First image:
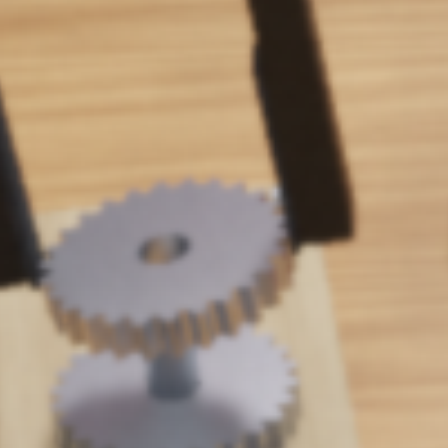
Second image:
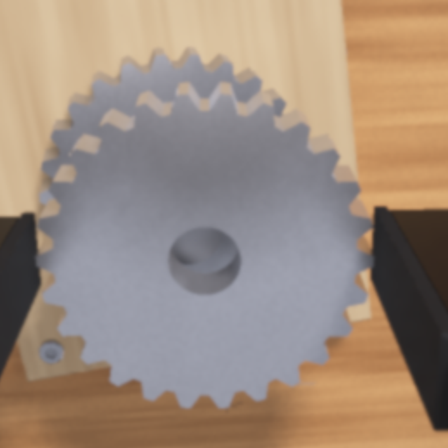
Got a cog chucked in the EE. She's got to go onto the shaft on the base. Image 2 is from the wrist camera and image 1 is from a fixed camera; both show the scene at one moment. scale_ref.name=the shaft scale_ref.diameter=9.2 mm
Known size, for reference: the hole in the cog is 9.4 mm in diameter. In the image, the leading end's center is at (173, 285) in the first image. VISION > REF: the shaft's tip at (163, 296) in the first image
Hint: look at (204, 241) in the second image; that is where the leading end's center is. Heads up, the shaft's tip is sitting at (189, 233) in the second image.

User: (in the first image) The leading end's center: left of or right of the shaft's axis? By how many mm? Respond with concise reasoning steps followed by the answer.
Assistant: Leading end at (173, 285), shaft at (163, 296)
Gap along the axis ≈ 2.4 mm
Pushed straight on, it lands at (174, 297)
Its miss has a component of 11.2 px right
Scale that way ≈ 5.87 px/mm
Offset = 11.2 / 5.87 = 1.9 mm
=> Right, 1.9 mm
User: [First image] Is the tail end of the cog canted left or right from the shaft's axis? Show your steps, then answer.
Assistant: Leading end at (173, 285)
10 mm back along its center line: (161, 237)
If it were straight, that would be at (167, 236)
The difference has a component of 6.2 px left
At about 5.93 px/mm, that's 6.2 / 5.93 = 1.0 mm
Its tail end leans asin(1.0 / 10) = 6° that way, so its leading end points right
=> Left
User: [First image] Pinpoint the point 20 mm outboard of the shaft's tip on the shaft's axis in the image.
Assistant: (151, 198)
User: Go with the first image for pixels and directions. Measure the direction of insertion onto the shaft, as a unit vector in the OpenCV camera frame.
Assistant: [0.07, 0.85, 0.52]
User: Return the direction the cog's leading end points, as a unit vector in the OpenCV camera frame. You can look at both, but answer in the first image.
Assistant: [0.18, 0.84, 0.51]
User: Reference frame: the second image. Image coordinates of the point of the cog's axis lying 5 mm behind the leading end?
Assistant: (204, 254)
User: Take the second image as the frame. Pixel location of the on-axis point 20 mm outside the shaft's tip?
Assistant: (203, 290)
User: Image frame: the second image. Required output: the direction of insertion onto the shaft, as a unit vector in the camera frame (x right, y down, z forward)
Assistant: [-0.09, -0.36, 0.93]
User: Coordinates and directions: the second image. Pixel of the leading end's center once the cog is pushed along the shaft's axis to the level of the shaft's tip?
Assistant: (203, 235)
